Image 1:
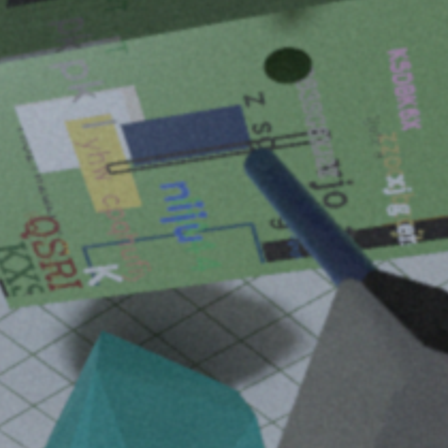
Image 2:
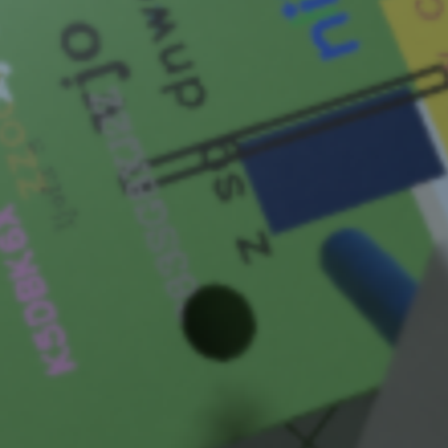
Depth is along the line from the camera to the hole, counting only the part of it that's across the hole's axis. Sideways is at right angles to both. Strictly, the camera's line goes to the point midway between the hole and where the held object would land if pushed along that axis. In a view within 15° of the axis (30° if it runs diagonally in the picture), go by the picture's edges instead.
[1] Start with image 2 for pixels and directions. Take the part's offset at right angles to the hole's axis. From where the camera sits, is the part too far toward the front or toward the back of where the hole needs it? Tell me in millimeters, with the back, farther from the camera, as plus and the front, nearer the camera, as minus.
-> +4 mm

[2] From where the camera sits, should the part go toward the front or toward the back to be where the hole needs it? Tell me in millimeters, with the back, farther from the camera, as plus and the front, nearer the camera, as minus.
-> -4 mm

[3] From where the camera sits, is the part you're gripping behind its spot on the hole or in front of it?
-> Behind

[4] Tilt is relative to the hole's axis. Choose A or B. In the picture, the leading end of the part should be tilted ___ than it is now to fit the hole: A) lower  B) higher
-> A

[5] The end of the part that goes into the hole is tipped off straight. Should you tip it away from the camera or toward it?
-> toward

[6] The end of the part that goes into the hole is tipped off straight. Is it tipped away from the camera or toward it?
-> away

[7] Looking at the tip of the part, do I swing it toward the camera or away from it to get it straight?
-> Toward
